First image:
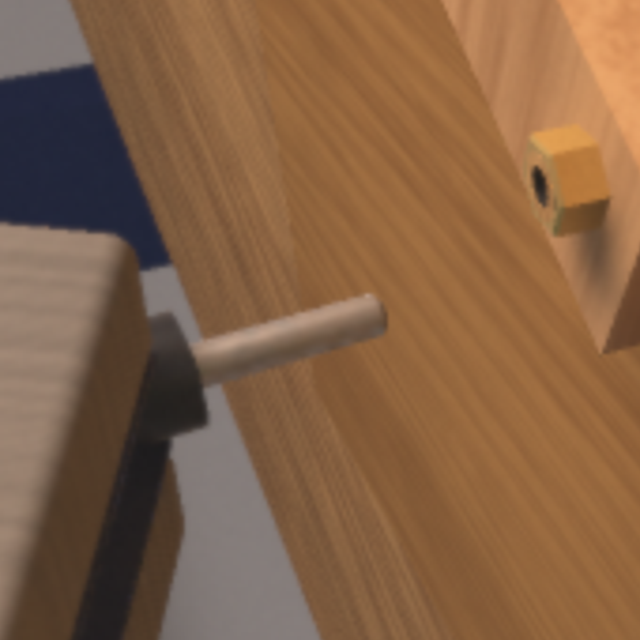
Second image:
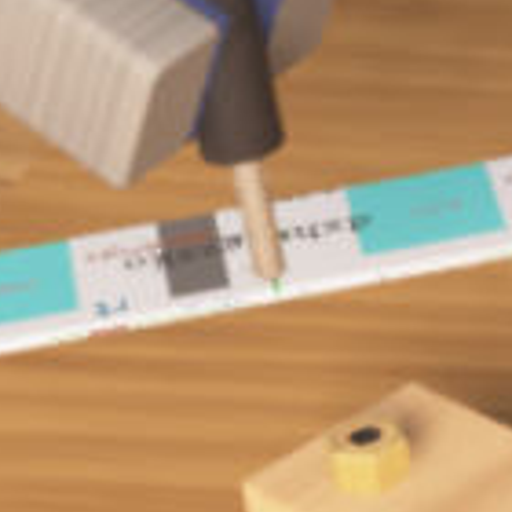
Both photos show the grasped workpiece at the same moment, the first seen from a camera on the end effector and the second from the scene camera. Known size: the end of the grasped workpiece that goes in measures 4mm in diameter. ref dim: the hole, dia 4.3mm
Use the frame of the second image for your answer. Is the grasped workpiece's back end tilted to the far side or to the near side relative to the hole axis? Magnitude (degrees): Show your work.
Tip at [271, 275]
20 mm back along its center line: [239, 130]
If it were straight, that would be at [248, 131]
The difference has a component of 2.9 px to the far side
At about 3.92 px/mm, that's 2.9 / 3.92 = 0.7 mm
Its back end leans asin(0.7 / 20) = 2° that way, so its tip points to the near side
=> Far side, 2°
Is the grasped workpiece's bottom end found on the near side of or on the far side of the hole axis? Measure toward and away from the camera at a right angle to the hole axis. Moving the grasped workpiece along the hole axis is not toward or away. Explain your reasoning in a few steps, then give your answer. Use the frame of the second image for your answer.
The second image: tip at [271, 275], hole at [365, 436]
The first image: tip at [382, 312], hole at [540, 186]
Let g be the gap along the axis, d the offset away from the second image's camera, and s the offset to the right in the second image
s ≈ -8.2 mm
In the second image it looks 21.0 mm out along the axis: 0.85 g + 0.53 d = 21.0
In the first image it looks 8.0 mm across the axis (down is positive): 1.0 d - 0.07 s = 8.0
Solving: g = 20.1 mm, d = 7.4 mm
=> Far side
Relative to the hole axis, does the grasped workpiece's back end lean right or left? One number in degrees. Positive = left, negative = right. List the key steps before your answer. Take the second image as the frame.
Tip at [271, 275]
20 mm back along its center line: [239, 130]
If it were straight, that would be at [248, 131]
The difference has a component of 8.6 px left
At about 8.43 px/mm, that's 8.6 / 8.43 = 1.0 mm
Its back end leans asin(1.0 / 20) = 3° that way, so its tip points right
=> 3
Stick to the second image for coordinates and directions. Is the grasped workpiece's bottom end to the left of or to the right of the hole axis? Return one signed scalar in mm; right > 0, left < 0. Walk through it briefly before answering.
Tip at [271, 275], hole at [365, 436]
Gap along the axis ≈ 20.2 mm
Pushed straight in, it lands at [294, 416]
Its miss has a component of 66.9 px left
Scale that way ≈ 8.21 px/mm
Offset = 66.9 / 8.21 = 8.1 mm
=> -8.1
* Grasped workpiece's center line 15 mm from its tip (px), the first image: [221, 359]
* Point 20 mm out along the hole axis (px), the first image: [345, 229]
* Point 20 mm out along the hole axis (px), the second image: [343, 295]
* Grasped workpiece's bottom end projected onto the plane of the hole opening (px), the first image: [584, 263]
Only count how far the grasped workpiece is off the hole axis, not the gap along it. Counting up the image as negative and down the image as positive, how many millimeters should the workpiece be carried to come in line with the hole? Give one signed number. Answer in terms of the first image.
-8.2 mm
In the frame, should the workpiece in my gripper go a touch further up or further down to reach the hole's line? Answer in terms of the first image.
up
